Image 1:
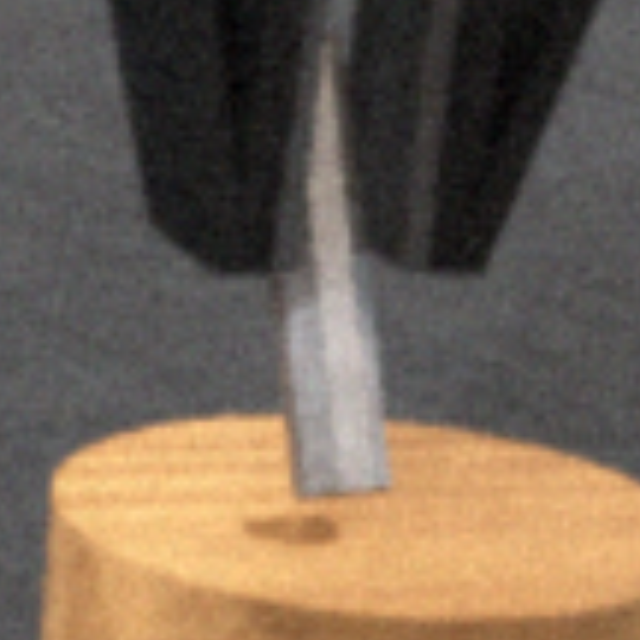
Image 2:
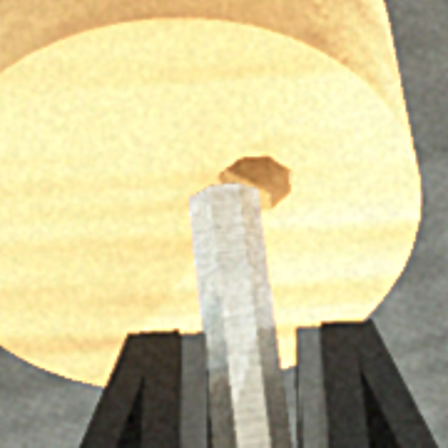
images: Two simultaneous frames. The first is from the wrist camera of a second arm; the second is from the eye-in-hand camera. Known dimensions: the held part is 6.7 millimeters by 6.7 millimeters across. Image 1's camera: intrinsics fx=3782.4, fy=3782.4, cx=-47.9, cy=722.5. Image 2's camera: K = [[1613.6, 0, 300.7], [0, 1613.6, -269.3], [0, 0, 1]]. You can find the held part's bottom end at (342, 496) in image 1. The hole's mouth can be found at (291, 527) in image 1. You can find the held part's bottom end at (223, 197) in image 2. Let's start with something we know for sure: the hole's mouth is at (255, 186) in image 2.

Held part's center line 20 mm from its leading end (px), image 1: (312, 224)
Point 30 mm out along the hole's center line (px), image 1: (329, 126)
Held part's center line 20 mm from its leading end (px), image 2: (248, 411)
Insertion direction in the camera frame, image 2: [-0.07, -0.46, 0.89]
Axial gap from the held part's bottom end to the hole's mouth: 2.9 mm
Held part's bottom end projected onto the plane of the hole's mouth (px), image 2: (222, 176)
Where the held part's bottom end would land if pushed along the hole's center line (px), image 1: (338, 533)

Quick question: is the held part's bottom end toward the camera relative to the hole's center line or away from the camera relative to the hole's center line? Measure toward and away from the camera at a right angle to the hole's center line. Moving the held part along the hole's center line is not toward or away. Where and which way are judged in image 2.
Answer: Toward

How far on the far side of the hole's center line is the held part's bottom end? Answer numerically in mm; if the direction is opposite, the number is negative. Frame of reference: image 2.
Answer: -1.6

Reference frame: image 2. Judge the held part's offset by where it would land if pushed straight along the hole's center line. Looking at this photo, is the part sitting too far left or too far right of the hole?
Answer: It's sitting too far left.

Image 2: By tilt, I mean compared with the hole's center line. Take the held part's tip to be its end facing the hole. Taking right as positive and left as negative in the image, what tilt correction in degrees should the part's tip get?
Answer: 4°

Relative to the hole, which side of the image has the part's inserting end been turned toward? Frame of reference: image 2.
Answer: Left

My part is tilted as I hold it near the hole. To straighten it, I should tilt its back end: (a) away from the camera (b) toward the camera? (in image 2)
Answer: b

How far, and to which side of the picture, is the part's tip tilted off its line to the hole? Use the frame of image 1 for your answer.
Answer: 12° to the right

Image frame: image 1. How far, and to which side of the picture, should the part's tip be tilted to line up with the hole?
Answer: 12° to the left

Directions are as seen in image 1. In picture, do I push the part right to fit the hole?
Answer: No

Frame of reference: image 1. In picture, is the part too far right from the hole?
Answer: Yes
